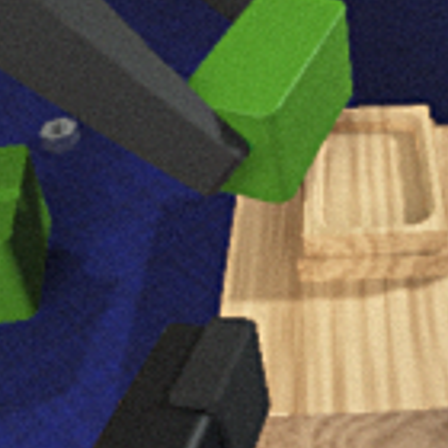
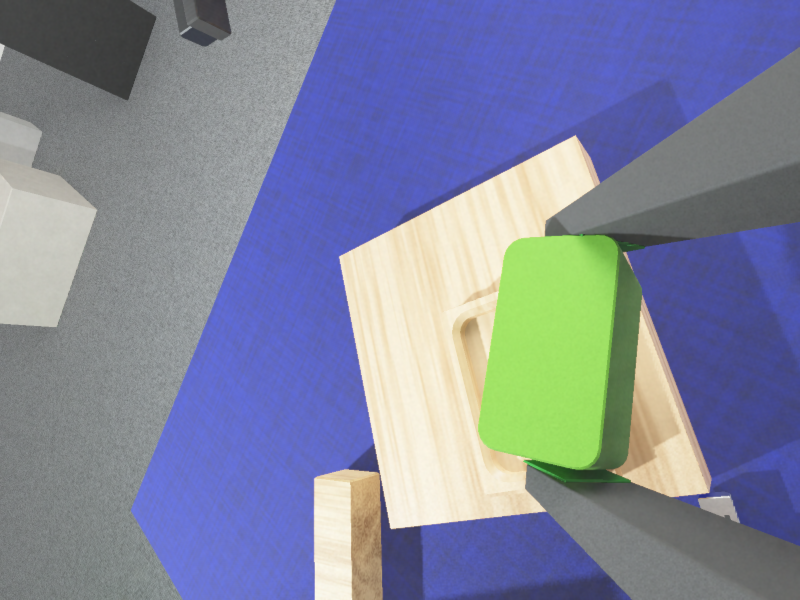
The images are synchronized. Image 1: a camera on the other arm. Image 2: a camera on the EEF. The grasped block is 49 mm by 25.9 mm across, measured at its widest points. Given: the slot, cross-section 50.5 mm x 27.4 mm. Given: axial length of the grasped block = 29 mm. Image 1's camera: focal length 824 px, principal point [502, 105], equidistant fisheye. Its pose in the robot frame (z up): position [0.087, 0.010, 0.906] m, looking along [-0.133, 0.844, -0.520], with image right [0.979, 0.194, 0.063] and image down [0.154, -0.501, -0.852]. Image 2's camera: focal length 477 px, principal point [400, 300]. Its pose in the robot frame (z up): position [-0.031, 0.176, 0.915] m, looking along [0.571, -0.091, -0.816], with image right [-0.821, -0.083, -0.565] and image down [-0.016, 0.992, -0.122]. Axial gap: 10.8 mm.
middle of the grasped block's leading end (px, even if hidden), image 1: [281, 133]
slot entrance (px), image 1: [371, 163]
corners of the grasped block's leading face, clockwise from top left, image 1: [276, 72], [355, 87], [287, 206], [200, 185]
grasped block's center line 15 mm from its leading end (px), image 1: [273, 90]
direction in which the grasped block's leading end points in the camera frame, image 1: [-0.05, 0.76, 0.65]
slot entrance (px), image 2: [511, 385]
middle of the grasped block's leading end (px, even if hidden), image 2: [581, 365]
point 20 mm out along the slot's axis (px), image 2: [484, 387]
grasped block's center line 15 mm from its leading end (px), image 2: [565, 354]
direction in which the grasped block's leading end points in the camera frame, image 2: [0.56, 0.28, 0.78]
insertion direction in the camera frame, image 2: [0.56, 0.12, 0.82]
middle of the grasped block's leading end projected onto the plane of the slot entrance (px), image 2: [591, 365]
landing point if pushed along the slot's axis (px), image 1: [284, 166]
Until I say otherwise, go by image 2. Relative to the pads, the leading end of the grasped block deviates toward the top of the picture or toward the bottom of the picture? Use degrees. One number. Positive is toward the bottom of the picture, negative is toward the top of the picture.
9
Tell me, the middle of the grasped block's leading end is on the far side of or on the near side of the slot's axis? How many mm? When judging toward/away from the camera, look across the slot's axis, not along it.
23.8 mm to the near side
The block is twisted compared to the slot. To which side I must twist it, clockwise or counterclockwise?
Counterclockwise
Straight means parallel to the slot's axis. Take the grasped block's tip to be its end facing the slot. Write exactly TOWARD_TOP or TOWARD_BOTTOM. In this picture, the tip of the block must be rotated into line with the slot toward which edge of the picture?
TOWARD_TOP
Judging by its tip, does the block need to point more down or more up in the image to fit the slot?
up
